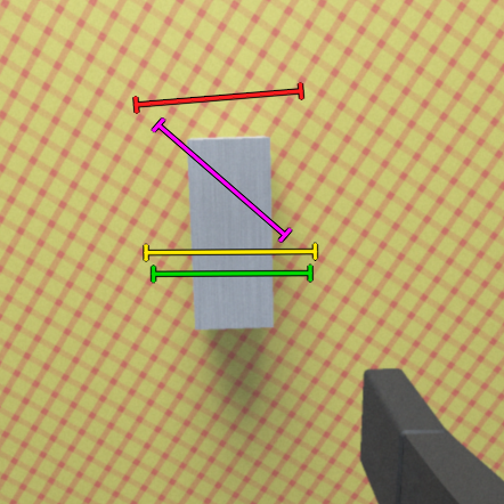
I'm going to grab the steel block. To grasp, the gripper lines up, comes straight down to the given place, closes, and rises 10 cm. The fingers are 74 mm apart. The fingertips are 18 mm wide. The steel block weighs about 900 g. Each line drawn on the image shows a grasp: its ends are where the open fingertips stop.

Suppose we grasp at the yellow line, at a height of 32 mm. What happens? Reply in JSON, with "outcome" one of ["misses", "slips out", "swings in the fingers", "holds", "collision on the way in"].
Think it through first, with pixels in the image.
Open fingertips: (146, 252) and (315, 251)
Way in: clear.
The fingers overlap it by 10 mm from their tips.
Width at the pads: 34 mm
Once gripped, the pads press on it head-on.
Weight: about 900 g
Center of mass: (230, 228), 9 mm horizontally from the middle of where it's gripped
The pads can hold that.
Answer: {"outcome": "holds"}
